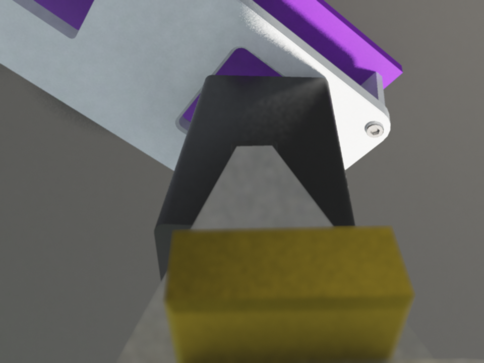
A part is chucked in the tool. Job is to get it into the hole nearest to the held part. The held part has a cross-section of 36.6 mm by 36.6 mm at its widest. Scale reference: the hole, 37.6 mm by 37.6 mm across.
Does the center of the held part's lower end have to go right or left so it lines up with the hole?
left

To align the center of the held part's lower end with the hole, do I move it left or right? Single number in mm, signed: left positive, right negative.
4.6

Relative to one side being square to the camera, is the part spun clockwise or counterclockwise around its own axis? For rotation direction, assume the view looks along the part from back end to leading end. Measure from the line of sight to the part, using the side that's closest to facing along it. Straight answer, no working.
counterclockwise

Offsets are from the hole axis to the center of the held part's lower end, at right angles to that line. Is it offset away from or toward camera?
Toward

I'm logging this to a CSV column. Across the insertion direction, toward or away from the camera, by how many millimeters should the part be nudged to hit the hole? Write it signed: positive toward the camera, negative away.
-1.4

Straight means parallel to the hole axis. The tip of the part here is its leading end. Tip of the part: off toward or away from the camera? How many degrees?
Away, 8°

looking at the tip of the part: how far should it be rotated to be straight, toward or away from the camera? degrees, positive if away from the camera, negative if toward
-8°

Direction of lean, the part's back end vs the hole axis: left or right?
right

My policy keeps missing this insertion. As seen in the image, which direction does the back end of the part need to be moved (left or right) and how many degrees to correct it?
Left, 4 degrees
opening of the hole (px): [252, 121]
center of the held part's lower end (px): [265, 131]
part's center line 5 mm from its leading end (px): [264, 139]
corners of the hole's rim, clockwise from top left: [239, 45], [335, 118], [263, 182], [175, 124]
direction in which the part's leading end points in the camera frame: [0.07, -0.57, 0.82]
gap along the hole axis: 5.4 mm
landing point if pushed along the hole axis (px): [267, 121]
